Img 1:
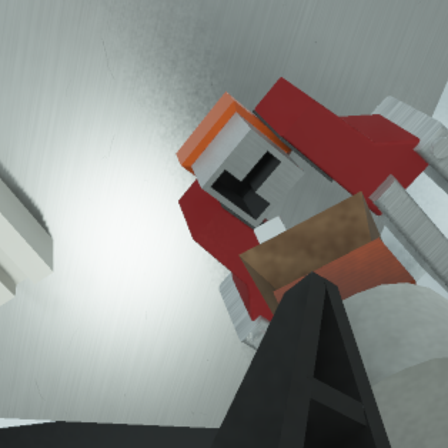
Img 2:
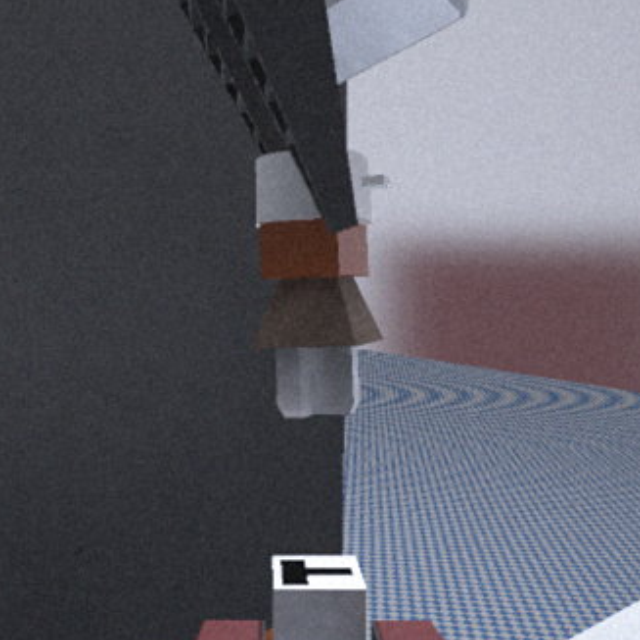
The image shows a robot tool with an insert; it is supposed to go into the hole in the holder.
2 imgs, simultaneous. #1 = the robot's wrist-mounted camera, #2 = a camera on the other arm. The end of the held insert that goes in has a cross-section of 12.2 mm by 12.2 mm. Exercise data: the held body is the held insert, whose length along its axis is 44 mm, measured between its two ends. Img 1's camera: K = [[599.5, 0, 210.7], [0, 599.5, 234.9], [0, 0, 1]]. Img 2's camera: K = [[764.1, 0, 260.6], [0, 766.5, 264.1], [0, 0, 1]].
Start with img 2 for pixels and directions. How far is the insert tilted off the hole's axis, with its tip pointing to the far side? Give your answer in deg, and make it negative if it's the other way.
-1.2
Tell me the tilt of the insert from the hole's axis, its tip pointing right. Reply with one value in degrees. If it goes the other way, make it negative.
2.3
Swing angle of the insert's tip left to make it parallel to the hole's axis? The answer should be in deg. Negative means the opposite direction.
2.3
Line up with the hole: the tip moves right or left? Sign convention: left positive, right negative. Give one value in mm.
1
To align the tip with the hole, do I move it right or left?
Left
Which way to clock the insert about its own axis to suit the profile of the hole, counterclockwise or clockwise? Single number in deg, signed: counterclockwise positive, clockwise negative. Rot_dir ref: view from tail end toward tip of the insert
22.3
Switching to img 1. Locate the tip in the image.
(301, 236)
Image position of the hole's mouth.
(253, 180)
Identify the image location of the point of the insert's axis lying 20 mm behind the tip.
(344, 305)
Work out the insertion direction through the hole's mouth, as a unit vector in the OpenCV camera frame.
[-0.18, -0.43, 0.88]
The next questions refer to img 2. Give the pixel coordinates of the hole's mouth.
(316, 571)
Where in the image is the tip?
(323, 413)
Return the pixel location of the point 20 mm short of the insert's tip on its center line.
(318, 297)
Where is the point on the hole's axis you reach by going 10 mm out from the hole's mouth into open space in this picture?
(316, 513)
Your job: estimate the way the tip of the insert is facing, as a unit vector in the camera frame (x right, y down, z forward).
[0.04, 1.00, -0.05]
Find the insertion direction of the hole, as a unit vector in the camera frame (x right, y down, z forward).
[0.00, 1.00, -0.03]
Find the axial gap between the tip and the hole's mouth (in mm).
27
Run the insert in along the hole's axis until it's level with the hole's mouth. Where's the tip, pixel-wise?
(323, 572)
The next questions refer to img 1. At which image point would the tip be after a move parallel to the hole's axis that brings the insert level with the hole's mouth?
(258, 176)
